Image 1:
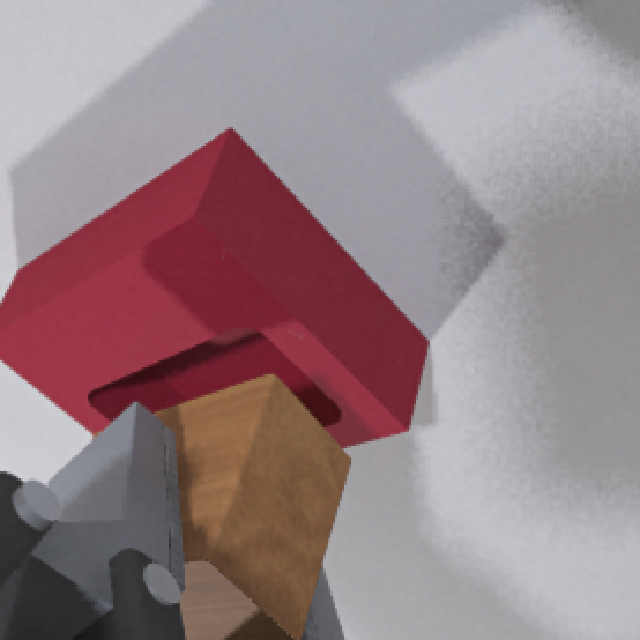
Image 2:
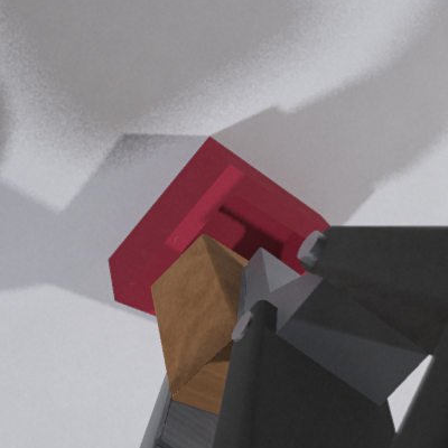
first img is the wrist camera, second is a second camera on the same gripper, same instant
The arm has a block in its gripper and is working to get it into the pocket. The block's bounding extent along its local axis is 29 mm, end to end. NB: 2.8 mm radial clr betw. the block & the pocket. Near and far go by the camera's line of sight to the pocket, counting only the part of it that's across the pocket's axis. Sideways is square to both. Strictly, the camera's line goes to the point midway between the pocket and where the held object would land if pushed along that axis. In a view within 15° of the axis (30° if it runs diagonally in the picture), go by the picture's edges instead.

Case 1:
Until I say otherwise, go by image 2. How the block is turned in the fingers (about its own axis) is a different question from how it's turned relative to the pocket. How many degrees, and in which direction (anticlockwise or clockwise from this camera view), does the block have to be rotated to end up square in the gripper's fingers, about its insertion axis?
6.3°, anticlockwise

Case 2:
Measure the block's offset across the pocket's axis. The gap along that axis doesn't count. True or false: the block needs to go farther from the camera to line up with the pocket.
True

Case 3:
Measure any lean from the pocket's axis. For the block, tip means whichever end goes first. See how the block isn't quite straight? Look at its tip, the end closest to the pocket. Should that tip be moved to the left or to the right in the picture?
Left

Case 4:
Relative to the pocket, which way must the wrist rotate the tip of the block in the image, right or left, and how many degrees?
Left, 3.1 degrees

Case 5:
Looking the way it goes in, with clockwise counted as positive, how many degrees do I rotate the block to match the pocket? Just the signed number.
-2.7

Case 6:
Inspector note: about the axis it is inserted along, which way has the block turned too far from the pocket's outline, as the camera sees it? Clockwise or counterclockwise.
clockwise

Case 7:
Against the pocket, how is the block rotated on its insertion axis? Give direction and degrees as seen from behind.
Clockwise 2.7°

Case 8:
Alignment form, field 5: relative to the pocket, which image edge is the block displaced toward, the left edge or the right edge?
Left edge

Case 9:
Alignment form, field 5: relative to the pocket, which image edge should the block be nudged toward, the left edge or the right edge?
Right edge

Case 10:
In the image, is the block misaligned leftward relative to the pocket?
Yes
